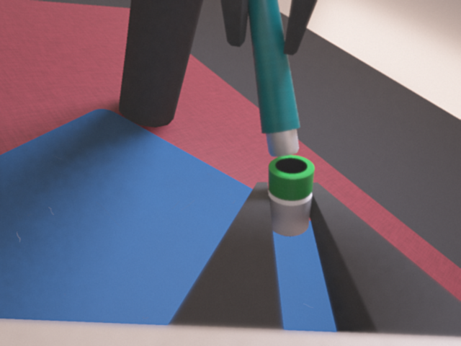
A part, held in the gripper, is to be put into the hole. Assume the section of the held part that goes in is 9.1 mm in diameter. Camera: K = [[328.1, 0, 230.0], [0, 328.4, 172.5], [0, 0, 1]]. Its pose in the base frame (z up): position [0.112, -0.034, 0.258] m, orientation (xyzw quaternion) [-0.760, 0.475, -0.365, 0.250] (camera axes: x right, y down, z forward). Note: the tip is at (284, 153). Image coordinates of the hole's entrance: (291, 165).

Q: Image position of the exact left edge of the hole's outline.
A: (275, 164)
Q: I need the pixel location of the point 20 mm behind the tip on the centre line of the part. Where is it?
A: (274, 85)
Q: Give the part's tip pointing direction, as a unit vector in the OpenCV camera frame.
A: [0.17, 0.96, 0.22]
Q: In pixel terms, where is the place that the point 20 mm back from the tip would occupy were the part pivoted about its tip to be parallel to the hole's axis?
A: (286, 87)
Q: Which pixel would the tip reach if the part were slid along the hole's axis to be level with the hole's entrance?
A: (283, 163)
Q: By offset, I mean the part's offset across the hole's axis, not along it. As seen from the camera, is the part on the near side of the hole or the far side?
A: far
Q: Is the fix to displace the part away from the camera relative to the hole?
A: No
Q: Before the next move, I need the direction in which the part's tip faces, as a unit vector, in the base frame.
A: [-0.29, -0.56, -0.78]
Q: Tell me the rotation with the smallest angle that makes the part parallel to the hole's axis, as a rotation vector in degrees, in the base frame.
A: [12, -15, 6]
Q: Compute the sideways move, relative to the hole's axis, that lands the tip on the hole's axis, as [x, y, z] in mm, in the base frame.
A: [-0.9, -2.2, 1.0]
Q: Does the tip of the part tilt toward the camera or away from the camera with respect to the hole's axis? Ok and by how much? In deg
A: 18 degrees toward
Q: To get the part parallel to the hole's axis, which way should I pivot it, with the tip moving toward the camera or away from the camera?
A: away
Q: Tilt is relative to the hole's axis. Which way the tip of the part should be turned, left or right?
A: It should be turned to the left.
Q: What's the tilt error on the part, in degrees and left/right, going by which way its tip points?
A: 10° right
